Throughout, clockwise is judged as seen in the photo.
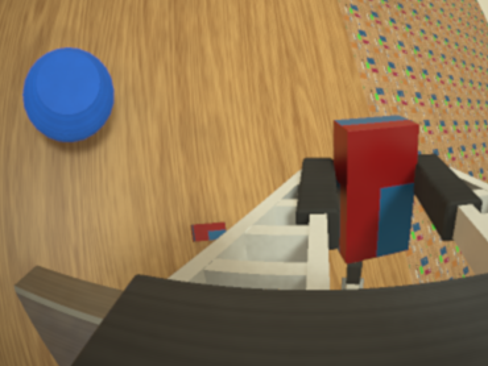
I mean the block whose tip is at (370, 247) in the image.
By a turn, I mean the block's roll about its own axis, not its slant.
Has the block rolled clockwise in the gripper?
No
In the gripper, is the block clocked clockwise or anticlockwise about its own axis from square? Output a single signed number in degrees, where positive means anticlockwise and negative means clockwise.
14.6
